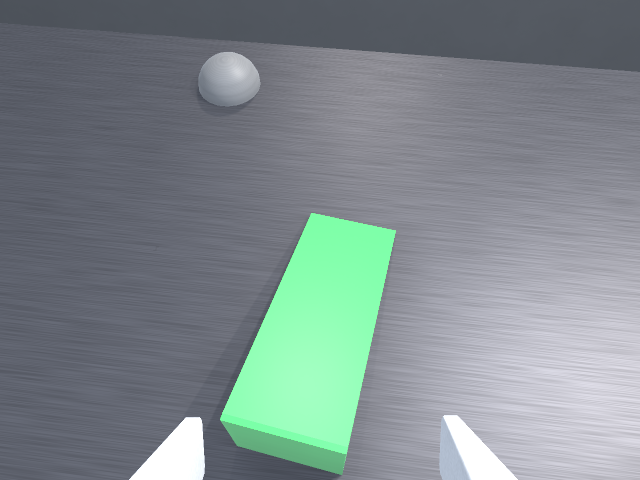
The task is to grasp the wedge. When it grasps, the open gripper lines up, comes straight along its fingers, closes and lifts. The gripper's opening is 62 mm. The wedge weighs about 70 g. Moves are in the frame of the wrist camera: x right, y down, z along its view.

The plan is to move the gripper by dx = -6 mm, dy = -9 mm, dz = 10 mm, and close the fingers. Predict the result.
The fingers miss it, and close on air.

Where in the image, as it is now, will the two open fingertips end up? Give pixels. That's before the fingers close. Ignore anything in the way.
(190, 400) and (411, 398)

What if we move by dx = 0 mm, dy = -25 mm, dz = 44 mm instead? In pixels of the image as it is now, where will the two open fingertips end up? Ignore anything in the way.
(231, 322) and (411, 320)

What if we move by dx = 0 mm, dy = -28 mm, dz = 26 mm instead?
(221, 322) and (421, 320)
